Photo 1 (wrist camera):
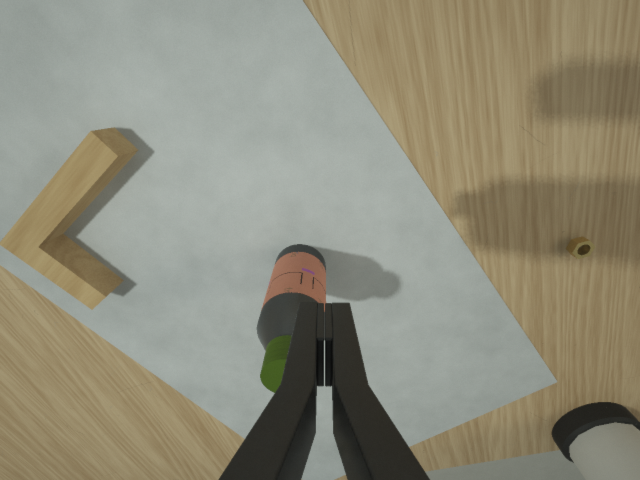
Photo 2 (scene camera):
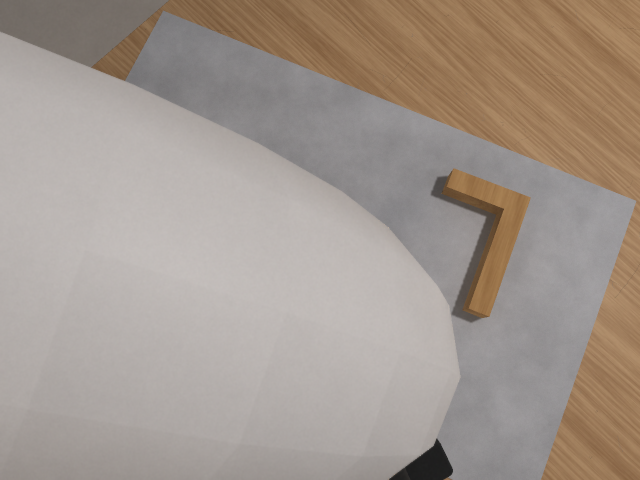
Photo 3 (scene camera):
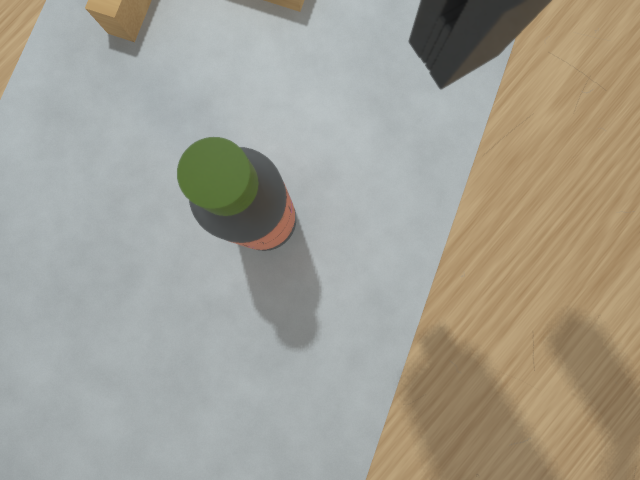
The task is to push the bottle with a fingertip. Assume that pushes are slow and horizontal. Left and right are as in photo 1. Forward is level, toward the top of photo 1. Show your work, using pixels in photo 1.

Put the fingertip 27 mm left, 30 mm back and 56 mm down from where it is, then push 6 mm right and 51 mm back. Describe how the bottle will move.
Center of mass: (295, 301)
Path: (272, 297) to (289, 367)
The push is 111 mm up, and the edge of the base is 23 mm past the center of mass.
Tipping takes table friction over about 0.2, and most tables have more.
Answer: It starts to tip over.
